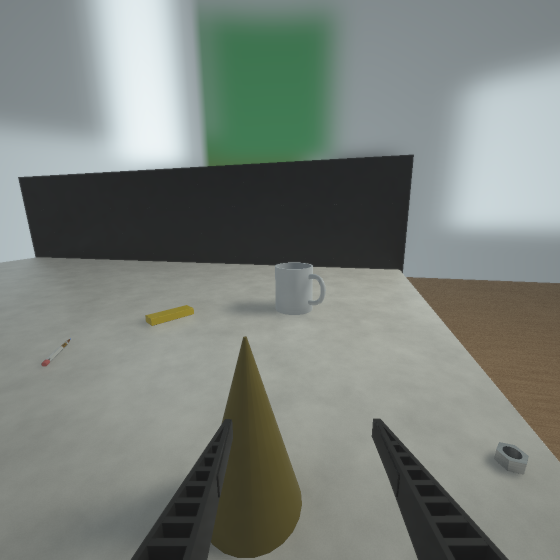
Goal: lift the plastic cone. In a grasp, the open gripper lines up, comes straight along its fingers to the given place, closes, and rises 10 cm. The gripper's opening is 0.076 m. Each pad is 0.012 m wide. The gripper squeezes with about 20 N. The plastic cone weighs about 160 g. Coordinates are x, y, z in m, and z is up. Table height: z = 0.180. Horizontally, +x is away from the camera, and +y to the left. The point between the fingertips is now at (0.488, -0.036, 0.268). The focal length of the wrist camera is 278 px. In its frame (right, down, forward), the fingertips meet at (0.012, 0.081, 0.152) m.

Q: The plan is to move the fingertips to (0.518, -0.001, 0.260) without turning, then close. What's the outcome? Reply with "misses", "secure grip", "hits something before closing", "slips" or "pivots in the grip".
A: secure grip

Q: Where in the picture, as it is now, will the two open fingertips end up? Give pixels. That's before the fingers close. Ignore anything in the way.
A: (187, 405) and (303, 405)

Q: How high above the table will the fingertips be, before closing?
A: 0.080 m

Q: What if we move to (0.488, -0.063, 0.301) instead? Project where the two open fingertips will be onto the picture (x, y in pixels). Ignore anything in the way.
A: (281, 375) and (428, 374)

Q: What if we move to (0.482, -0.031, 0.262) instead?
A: (221, 447) and (365, 447)

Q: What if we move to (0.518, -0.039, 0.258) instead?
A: (245, 407) and (360, 406)

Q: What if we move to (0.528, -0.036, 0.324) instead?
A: (238, 307) and (357, 306)
